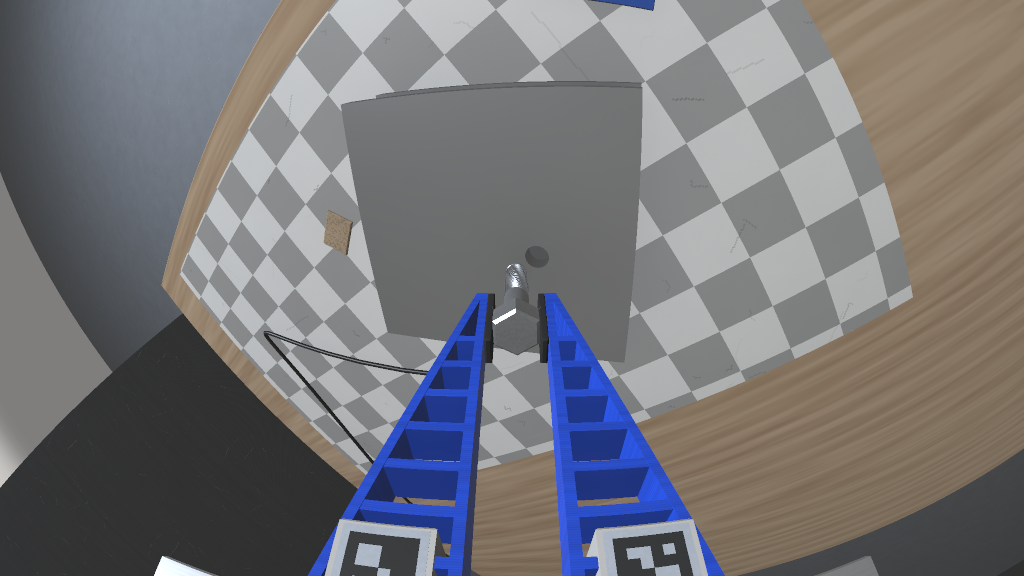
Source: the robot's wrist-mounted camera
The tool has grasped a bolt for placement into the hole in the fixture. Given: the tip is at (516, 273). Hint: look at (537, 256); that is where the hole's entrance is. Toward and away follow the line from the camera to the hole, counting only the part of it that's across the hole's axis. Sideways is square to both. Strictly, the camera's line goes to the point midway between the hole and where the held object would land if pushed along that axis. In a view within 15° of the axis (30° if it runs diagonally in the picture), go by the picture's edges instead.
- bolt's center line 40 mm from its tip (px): (516, 326)
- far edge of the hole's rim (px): (532, 266)
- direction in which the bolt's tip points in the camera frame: [0.00, -0.40, 0.92]
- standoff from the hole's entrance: 7.1 mm
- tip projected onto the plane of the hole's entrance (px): (521, 264)
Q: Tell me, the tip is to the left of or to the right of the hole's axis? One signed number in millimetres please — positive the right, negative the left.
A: -3.9
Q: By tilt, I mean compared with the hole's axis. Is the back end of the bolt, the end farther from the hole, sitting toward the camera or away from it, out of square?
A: Toward the camera
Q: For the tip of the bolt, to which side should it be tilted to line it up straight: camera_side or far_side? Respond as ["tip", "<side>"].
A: ["tip", "camera_side"]
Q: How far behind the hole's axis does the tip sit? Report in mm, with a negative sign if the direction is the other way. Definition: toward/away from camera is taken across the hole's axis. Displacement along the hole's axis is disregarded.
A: 5.8
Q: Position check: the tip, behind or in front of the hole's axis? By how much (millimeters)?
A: behind, 5.8 mm
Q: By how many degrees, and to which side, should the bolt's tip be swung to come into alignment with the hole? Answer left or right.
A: 10 degrees, right
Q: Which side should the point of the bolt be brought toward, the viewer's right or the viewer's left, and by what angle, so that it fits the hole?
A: The viewer's right, 10°
